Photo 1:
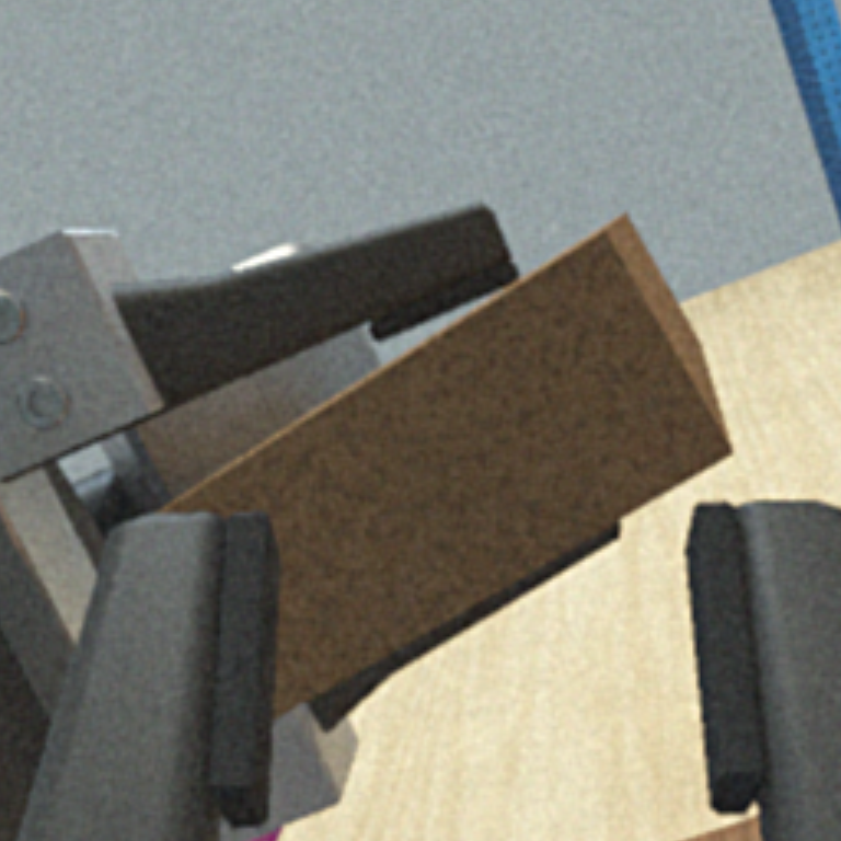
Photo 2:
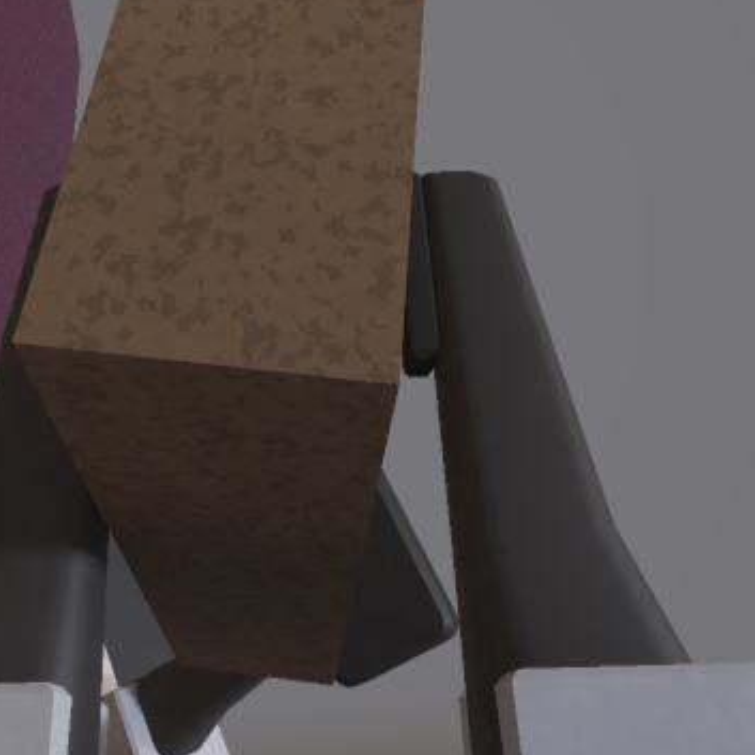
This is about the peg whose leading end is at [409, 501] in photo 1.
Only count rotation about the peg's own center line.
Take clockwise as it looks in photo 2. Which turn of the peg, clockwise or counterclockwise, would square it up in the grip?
counterclockwise
